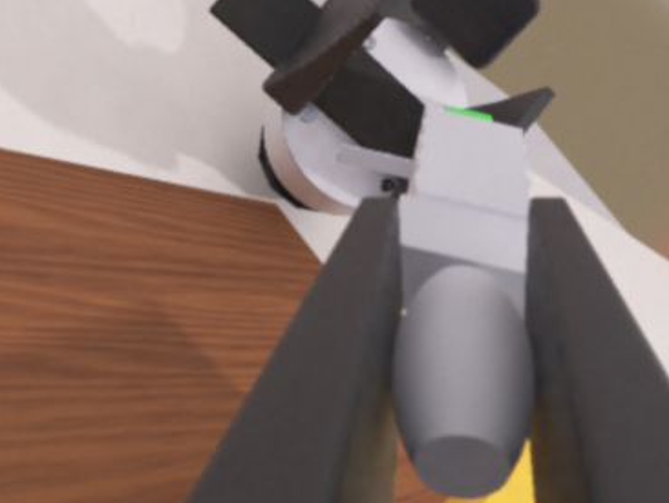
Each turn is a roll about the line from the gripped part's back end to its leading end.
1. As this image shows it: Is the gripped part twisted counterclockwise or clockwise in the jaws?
clockwise

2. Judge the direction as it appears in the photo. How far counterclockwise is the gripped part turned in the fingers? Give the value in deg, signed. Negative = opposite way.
-14
